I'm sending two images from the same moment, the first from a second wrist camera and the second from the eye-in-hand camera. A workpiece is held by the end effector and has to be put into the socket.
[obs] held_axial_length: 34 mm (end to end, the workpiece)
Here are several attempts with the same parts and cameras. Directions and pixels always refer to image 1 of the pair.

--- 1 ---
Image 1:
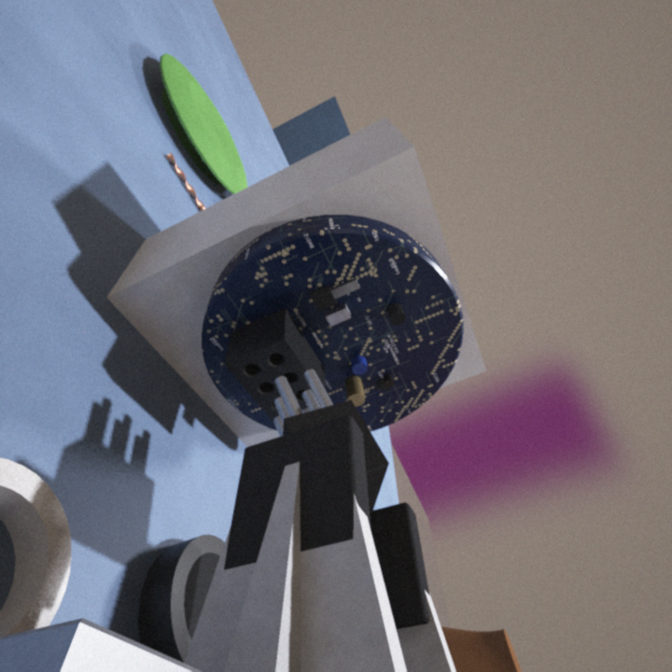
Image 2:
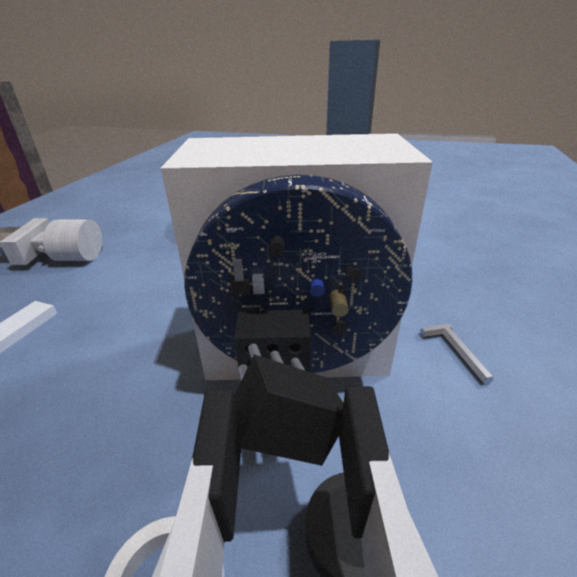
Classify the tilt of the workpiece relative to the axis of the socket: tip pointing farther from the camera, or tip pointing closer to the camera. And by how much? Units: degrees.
Closer, 5°
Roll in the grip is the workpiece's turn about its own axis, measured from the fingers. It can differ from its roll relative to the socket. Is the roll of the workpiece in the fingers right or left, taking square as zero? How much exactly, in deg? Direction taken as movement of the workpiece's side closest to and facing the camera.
Right, 28°
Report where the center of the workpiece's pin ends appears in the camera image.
(293, 397)
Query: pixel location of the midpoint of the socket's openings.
(278, 383)
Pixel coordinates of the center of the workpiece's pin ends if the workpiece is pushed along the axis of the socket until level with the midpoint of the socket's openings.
(293, 374)
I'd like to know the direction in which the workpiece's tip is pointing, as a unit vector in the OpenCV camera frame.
[-0.41, -0.63, 0.66]

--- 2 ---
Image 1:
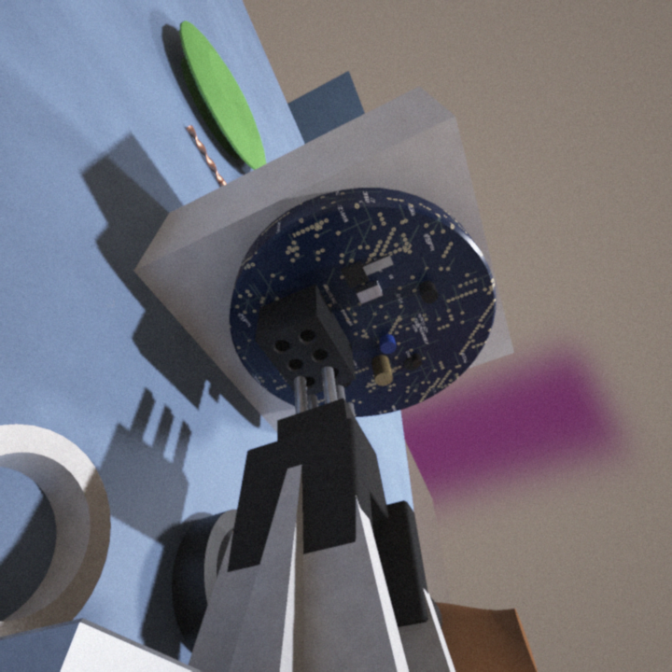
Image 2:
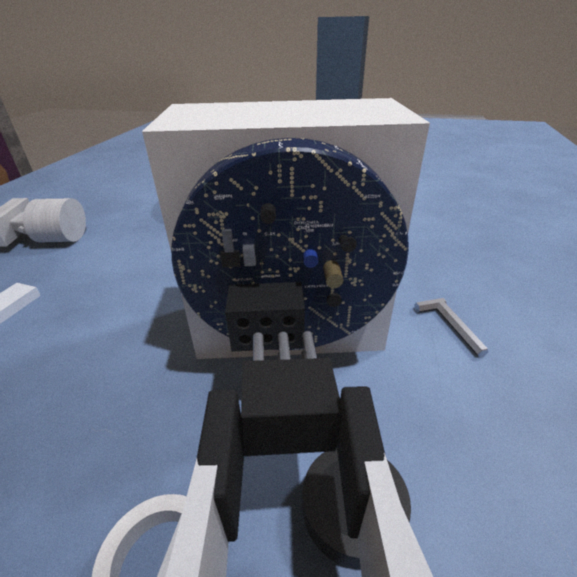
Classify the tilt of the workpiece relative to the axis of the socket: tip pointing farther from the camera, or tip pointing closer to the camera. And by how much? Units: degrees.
Closer, 1°
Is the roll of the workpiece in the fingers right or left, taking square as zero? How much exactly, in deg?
Right, 3°
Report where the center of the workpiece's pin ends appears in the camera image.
(324, 393)
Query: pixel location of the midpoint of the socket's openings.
(307, 360)
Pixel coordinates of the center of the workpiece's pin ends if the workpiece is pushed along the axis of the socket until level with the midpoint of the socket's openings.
(323, 369)
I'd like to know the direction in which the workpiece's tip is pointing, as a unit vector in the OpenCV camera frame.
[-0.10, -0.64, 0.76]

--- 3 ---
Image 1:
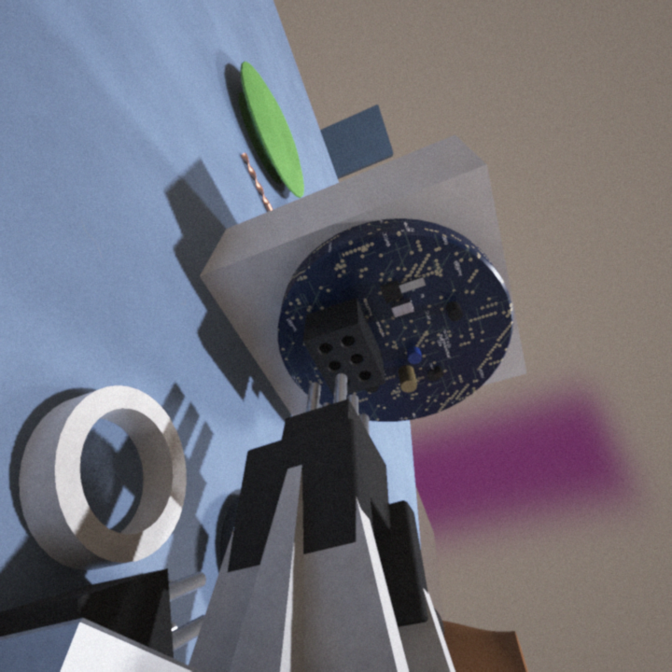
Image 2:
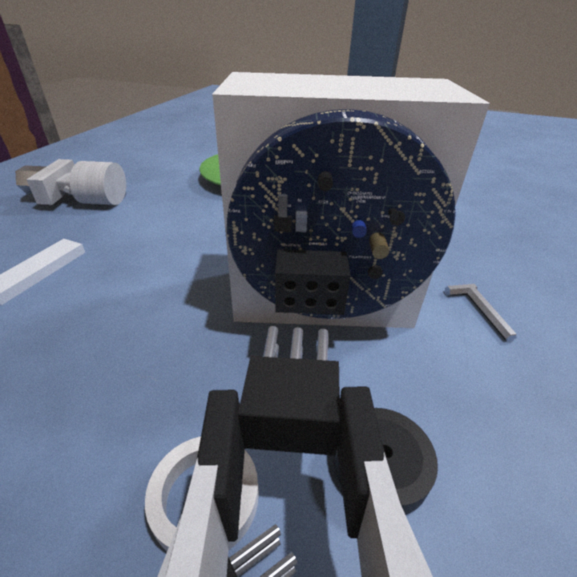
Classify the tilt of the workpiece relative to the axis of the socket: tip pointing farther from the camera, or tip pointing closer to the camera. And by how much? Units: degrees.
Farther, 3°
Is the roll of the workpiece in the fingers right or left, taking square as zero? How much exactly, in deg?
0°
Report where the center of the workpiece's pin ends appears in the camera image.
(339, 402)
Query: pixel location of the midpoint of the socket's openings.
(345, 363)
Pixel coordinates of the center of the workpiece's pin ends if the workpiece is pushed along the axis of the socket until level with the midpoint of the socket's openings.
(339, 352)
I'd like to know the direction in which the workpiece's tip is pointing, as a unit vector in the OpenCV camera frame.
[0.04, -0.54, 0.84]

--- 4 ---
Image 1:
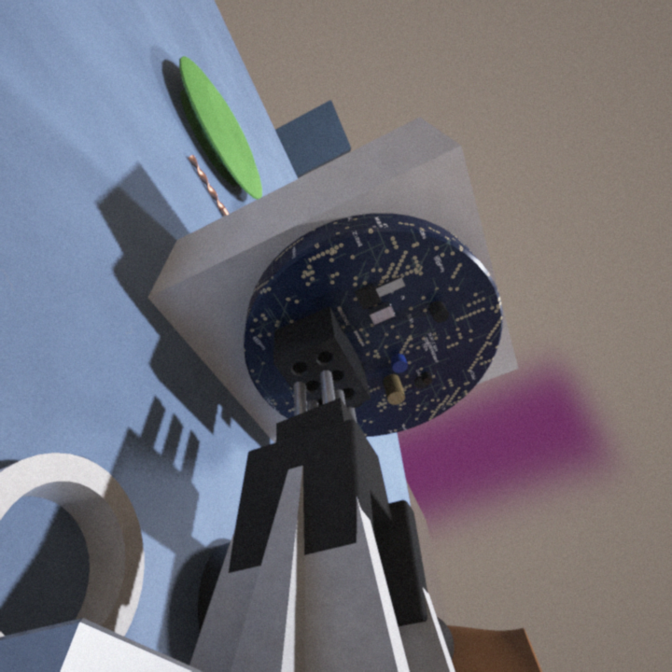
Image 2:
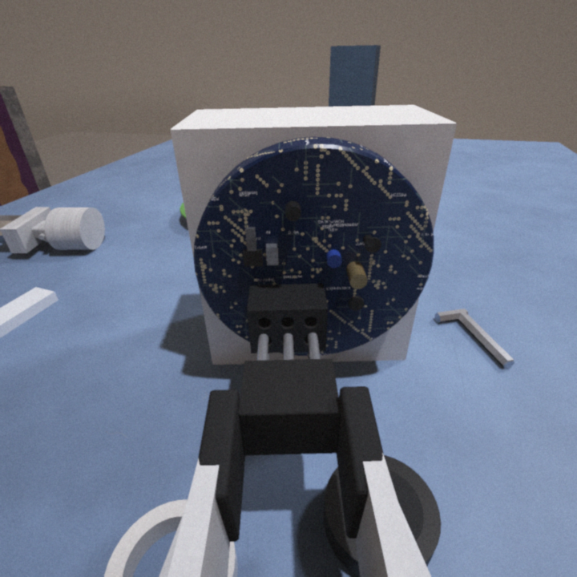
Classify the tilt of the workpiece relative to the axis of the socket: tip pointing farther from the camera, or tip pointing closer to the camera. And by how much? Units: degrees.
0°
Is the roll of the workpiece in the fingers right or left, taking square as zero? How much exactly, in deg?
0°
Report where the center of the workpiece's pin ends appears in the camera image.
(325, 398)
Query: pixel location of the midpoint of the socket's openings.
(324, 381)
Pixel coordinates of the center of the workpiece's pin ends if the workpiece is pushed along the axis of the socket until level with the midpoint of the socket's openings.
(323, 382)
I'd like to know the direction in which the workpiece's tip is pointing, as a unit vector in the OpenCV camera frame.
[-0.10, -0.58, 0.81]

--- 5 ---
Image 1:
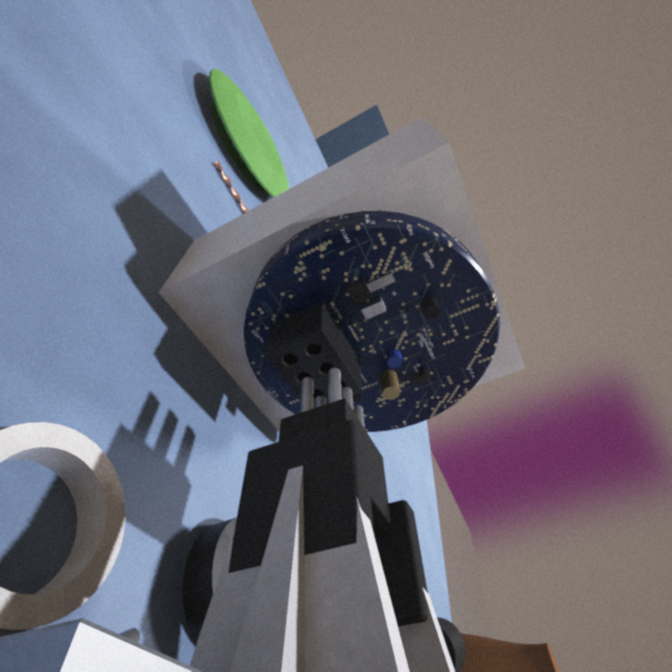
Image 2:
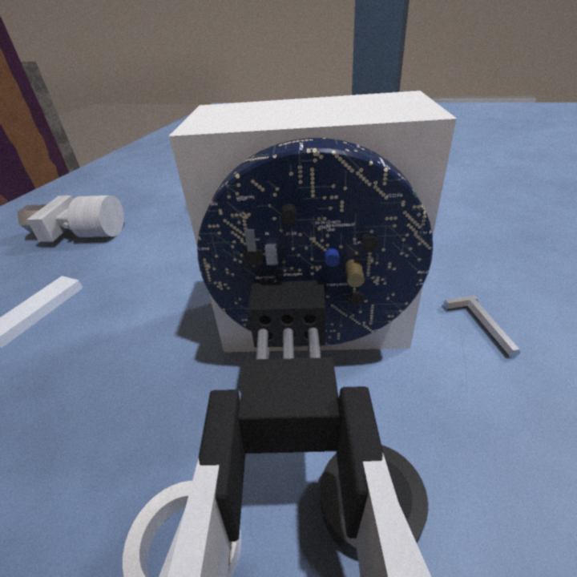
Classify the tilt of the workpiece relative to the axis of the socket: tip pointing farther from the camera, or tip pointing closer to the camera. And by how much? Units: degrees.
Closer, 3°
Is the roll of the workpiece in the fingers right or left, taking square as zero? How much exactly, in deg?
0°
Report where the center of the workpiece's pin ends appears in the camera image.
(333, 395)
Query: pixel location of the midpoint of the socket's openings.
(315, 373)
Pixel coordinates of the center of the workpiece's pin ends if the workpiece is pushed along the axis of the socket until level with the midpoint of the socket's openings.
(333, 368)
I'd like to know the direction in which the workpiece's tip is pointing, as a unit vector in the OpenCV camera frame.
[-0.02, -0.62, 0.79]
